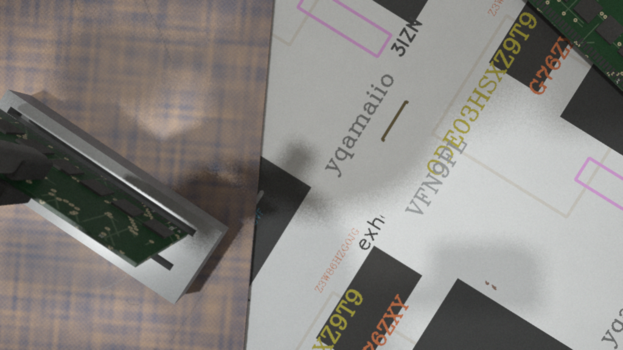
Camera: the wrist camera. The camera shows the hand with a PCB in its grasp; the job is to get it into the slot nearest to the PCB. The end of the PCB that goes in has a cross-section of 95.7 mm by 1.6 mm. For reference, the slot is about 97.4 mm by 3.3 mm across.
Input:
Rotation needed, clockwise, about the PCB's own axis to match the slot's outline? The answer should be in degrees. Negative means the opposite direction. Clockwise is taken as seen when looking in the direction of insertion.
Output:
0
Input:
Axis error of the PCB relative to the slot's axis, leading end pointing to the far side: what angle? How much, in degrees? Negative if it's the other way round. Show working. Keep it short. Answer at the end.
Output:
If it were straight, the PCB would be seen about 29° from end-on
It's seen about 31° from end-on
Its back end leans 31 - 29 = 2° to the far side, so its leading end points to the near side
Answer: -2
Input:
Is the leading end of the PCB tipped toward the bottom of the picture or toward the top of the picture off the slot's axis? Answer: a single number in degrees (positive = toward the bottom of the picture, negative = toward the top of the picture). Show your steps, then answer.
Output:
Leading end at (91, 171)
30 mm back along its center line: (41, 175)
If it were straight, that would be at (43, 171)
The difference has a component of 4.1 px toward the bottom of the picture
At about 2.92 px/mm, that's 4.1 / 2.92 = 1.4 mm
Its back end leans asin(1.4 / 30) = 3° that way, so its leading end points toward the top of the picture
Answer: -3
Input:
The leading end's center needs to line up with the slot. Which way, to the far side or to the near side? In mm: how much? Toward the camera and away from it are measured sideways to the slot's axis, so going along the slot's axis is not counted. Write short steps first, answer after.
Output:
Leading end at (91, 171), slot at (101, 171)
Gap along the axis ≈ 8.0 mm
Pushed straight in, it lands at (101, 171)
Its miss has a component of 0.3 px to the near side
Scale that way ≈ 2.29 px/mm
Offset = 0.3 / 2.29 = 0.1 mm
Answer: Far side, 0.1 mm
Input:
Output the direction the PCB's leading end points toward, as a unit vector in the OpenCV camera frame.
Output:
[0.04, -0.06, 1.00]
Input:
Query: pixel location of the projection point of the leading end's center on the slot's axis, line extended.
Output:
(91, 171)
